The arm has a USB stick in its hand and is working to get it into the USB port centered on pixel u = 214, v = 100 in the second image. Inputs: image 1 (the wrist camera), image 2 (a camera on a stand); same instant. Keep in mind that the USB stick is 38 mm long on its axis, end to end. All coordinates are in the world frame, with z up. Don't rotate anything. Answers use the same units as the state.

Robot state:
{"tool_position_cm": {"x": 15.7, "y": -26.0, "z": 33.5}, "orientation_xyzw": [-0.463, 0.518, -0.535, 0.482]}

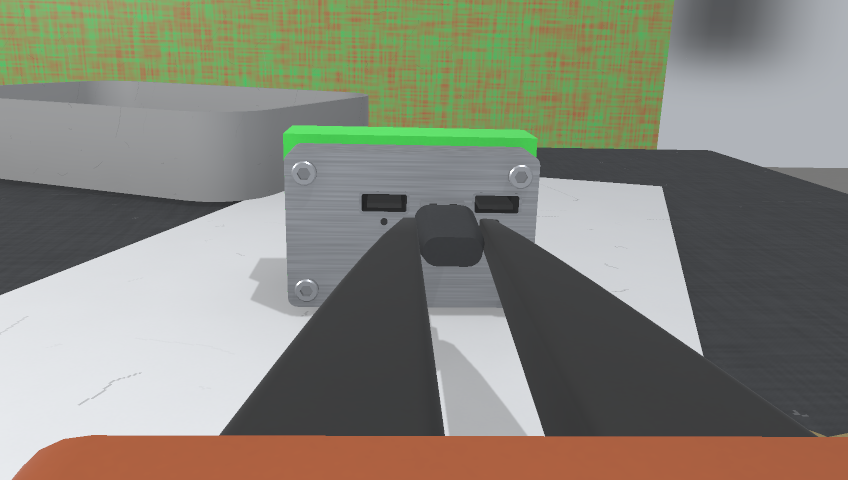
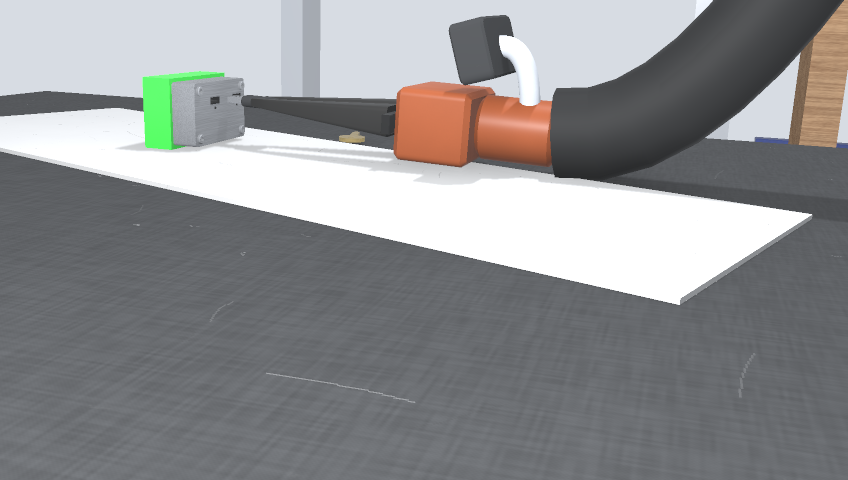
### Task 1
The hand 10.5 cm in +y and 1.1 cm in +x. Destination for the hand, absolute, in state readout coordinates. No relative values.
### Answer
{"x": 16.8, "y": -15.5, "z": 33.5}
